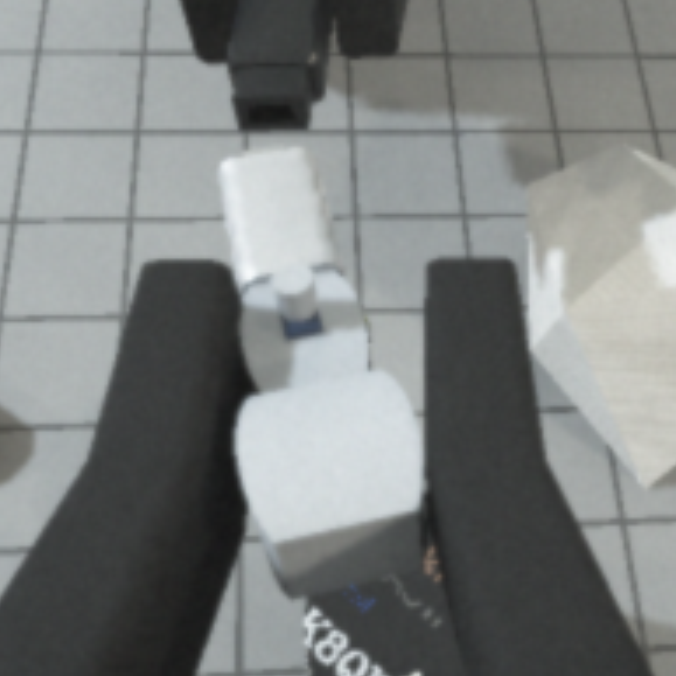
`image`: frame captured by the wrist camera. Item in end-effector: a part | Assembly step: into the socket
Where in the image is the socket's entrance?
[271, 113]

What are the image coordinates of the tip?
[264, 154]

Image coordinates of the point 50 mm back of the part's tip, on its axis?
[337, 487]

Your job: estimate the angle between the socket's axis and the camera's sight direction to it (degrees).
41°

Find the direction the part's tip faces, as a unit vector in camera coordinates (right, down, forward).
[-0.24, -0.75, 0.61]

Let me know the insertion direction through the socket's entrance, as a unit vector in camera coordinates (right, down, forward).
[0.00, -0.80, 0.60]

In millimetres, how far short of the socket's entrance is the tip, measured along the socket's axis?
8 mm

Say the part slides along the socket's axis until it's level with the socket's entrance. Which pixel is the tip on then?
[270, 113]

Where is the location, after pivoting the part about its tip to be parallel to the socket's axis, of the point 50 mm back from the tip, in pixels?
[209, 513]

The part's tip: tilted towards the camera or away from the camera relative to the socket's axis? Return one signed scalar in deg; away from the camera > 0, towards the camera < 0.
6

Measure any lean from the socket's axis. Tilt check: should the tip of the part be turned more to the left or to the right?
right

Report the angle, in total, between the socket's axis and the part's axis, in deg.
15°
